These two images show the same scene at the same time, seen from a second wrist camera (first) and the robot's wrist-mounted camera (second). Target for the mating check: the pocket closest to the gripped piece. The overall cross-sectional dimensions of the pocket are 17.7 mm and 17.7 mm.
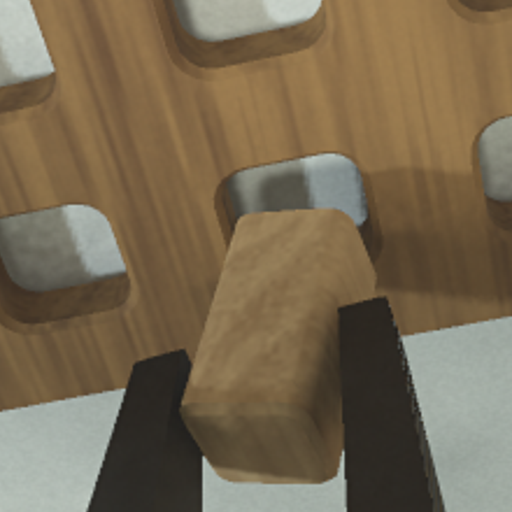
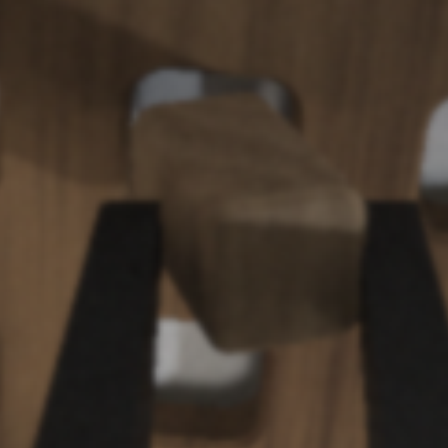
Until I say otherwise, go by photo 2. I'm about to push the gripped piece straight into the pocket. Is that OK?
No. Tilt the gripped piece's back end 17 deg left and 10 deg away from the camera, pivoting on its tip. Roll it 5 deg clockwise, as seen from its back end. Then guide it straight in.
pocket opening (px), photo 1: (299, 223)
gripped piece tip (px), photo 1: (308, 246)
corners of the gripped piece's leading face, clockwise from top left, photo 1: (241, 213), (344, 206), (373, 278), (275, 283)
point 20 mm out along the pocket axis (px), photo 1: (308, 328)
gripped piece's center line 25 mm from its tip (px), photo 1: (265, 417)
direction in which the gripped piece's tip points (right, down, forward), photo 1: [0.21, -0.70, 0.69]
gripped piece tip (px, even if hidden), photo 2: (201, 163)
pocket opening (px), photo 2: (209, 151)
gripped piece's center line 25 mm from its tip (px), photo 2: (273, 257)
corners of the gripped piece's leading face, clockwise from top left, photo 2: (137, 111), (260, 96), (262, 212), (143, 228)
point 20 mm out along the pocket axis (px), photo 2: (203, 251)
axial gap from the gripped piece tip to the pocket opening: 4.1 mm
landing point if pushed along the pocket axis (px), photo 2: (202, 144)
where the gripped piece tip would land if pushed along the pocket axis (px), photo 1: (306, 226)
